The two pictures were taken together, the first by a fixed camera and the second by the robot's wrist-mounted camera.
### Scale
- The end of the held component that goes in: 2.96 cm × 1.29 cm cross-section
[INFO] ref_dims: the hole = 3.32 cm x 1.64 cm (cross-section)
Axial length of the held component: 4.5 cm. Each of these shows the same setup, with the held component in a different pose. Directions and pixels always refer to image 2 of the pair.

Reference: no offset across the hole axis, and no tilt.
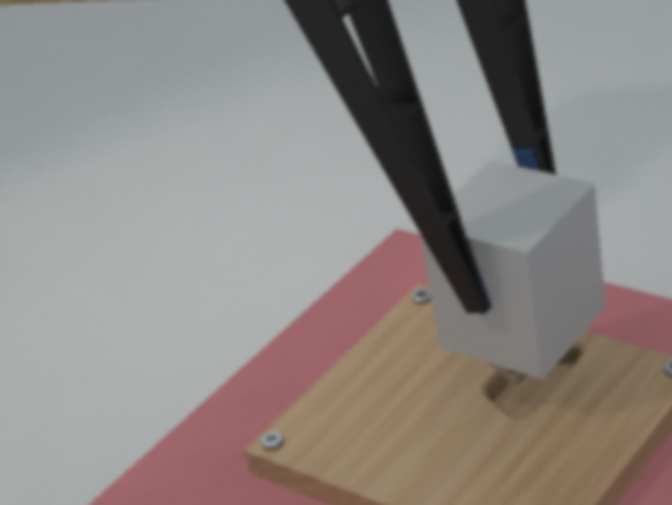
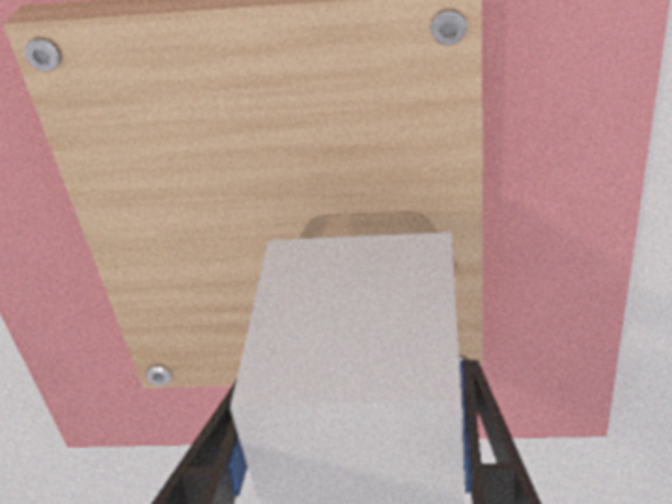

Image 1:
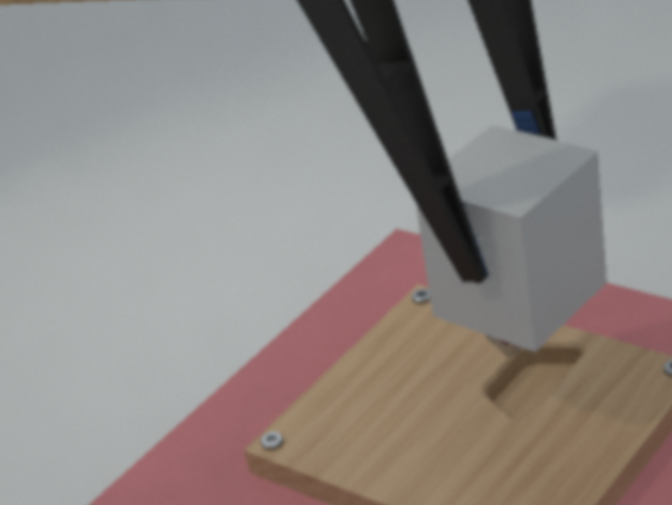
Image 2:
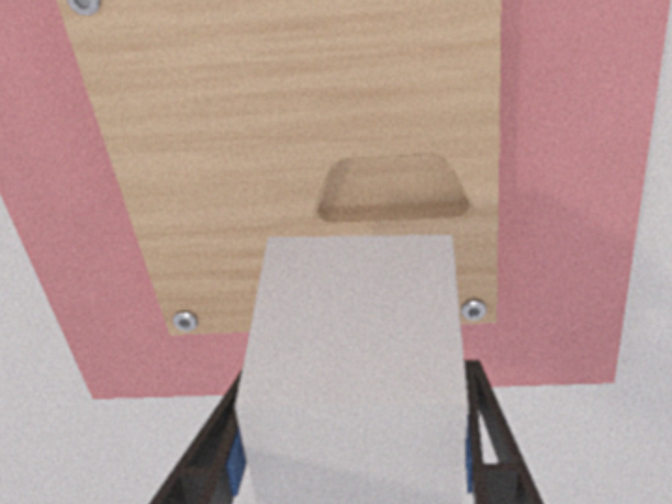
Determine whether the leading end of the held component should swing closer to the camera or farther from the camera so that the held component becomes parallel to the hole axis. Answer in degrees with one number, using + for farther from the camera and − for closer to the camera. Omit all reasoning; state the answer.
0.4
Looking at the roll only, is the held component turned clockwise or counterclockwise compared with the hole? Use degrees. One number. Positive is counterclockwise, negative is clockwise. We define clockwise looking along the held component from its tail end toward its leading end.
-3.1

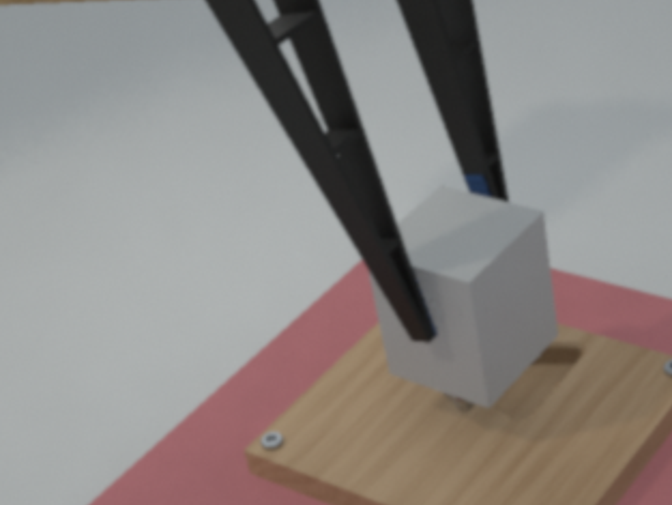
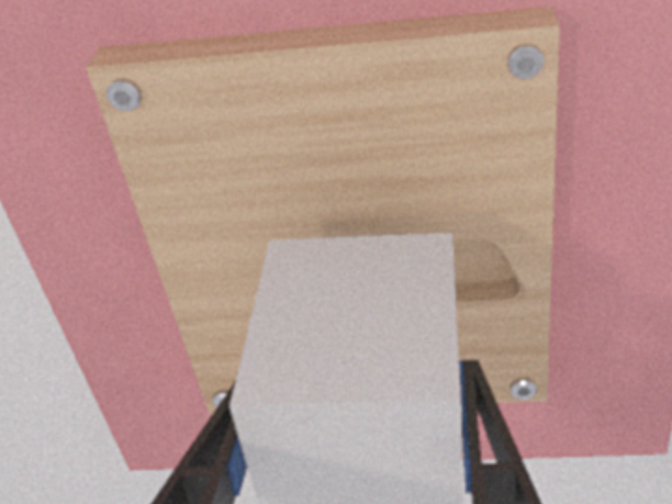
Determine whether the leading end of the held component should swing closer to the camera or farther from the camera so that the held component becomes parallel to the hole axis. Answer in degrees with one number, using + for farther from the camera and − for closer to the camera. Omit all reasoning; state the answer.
-0.1
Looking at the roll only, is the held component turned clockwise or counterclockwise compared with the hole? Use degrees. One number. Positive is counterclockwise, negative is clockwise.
-1.4

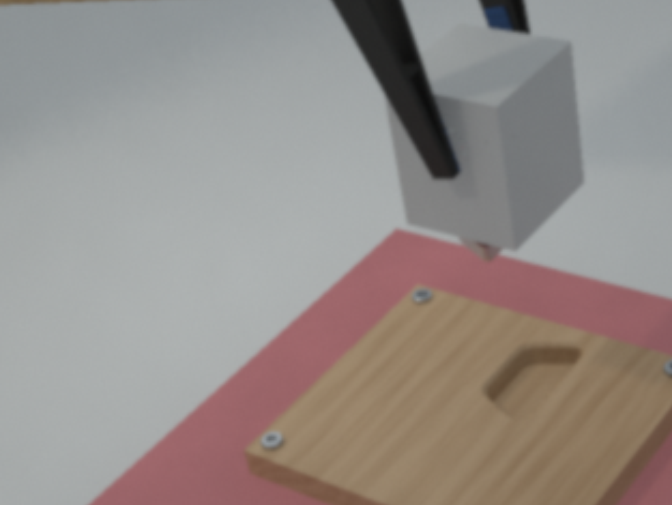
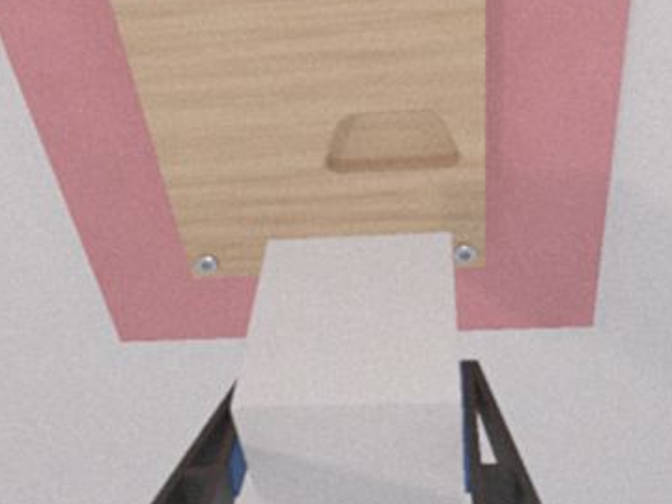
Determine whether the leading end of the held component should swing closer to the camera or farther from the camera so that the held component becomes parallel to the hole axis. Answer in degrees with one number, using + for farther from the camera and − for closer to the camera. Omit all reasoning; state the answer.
0.0
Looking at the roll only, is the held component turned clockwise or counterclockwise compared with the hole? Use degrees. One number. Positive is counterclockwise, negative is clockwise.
0.0
